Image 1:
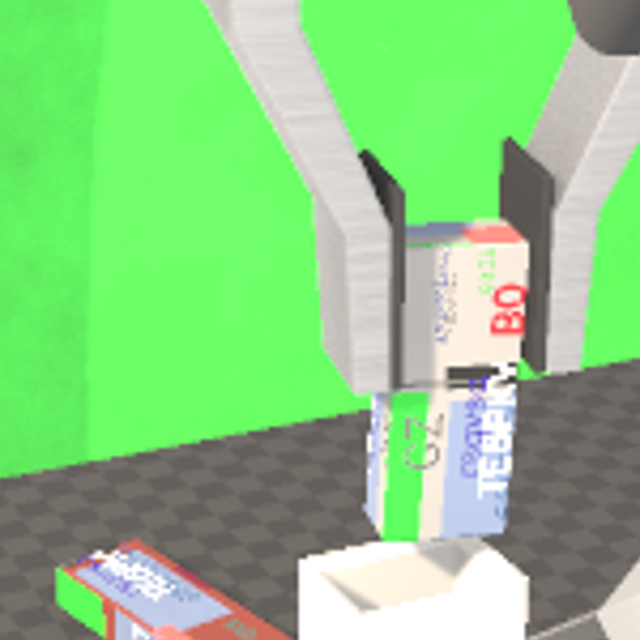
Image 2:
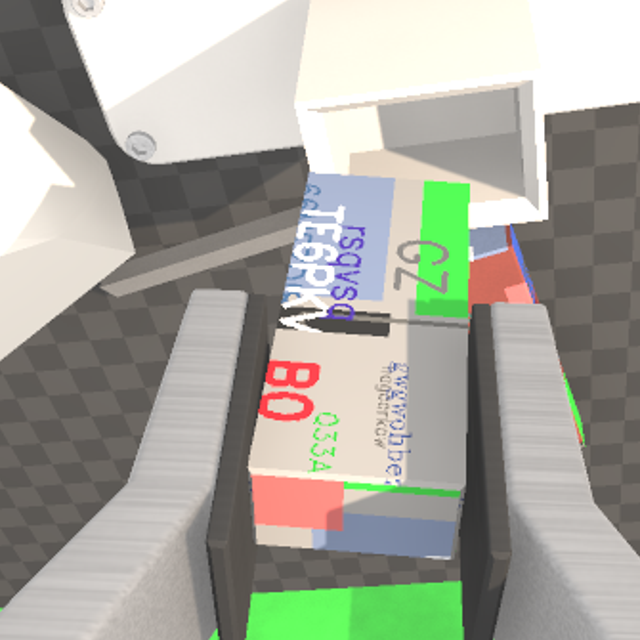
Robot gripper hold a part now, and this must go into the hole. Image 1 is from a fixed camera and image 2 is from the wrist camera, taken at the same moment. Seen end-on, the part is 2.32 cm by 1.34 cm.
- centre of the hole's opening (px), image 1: (412, 569)
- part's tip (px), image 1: (433, 524)
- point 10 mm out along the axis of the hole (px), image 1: (413, 521)
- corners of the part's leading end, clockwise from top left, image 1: (368, 514), (480, 506), (500, 534), (386, 543)
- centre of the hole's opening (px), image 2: (427, 163)
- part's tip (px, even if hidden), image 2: (387, 214)
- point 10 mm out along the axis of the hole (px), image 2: (427, 202)
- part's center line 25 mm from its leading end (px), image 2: (375, 325)
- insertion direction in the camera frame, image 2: [0.02, -0.71, 0.70]
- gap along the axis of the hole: 6 mm
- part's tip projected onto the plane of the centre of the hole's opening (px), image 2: (388, 190)
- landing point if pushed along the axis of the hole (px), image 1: (433, 553)

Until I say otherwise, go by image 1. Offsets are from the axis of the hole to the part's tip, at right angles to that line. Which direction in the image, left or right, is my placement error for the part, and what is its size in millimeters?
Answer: Right, 4 mm

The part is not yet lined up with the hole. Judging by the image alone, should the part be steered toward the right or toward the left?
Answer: Toward the left

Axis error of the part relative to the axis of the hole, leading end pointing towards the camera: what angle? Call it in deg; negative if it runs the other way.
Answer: 1

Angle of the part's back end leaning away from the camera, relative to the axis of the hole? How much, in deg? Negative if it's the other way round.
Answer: 1

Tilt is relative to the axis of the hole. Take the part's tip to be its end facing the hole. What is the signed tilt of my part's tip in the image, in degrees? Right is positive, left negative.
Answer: -2°

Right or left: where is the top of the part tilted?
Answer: right

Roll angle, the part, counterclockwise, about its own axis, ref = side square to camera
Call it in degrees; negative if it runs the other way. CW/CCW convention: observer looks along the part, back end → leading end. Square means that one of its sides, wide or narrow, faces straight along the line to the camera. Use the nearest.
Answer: 19

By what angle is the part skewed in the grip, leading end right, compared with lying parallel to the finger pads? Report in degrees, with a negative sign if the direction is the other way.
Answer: -3

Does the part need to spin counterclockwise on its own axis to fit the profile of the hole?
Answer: yes

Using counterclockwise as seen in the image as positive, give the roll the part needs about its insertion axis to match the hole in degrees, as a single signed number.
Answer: 11

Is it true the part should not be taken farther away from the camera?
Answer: Yes

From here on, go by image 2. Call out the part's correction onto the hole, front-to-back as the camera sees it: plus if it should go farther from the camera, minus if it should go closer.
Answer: -5 mm

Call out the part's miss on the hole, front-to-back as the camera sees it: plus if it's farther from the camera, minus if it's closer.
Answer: +5 mm
